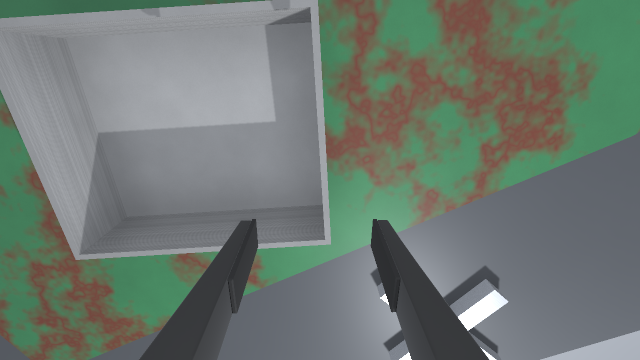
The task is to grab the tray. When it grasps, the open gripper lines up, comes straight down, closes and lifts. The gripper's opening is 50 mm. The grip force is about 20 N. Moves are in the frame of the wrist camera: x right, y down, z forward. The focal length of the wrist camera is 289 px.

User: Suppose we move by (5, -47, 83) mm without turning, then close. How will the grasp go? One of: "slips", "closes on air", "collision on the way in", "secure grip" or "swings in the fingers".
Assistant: secure grip

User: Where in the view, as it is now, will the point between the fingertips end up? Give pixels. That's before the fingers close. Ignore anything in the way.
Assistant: (323, 146)

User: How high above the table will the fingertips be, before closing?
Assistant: 20 mm

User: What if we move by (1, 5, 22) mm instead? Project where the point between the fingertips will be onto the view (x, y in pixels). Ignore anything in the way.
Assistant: (316, 234)

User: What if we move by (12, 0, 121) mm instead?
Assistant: (331, 206)

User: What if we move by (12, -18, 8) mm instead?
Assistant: (340, 191)

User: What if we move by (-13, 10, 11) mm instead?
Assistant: (286, 248)

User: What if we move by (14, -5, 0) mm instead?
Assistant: (346, 220)

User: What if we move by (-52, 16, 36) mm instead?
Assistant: (223, 249)

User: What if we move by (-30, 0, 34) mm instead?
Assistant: (262, 221)

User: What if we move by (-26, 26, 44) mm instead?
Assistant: (272, 262)
